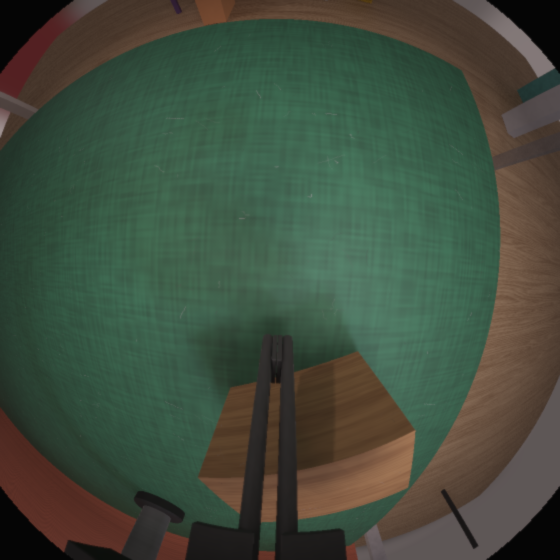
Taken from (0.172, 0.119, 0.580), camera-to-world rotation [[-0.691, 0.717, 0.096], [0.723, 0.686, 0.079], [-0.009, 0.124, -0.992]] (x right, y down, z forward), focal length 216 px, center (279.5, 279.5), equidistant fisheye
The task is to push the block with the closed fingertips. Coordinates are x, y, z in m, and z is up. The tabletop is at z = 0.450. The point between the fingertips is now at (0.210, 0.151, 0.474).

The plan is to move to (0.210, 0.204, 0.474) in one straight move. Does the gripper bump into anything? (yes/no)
yes

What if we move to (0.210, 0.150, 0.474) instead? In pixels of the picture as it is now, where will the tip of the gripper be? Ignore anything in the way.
(276, 346)

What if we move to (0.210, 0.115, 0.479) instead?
(222, 302)

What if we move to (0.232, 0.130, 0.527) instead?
(184, 409)

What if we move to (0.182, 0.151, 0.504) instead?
(326, 332)
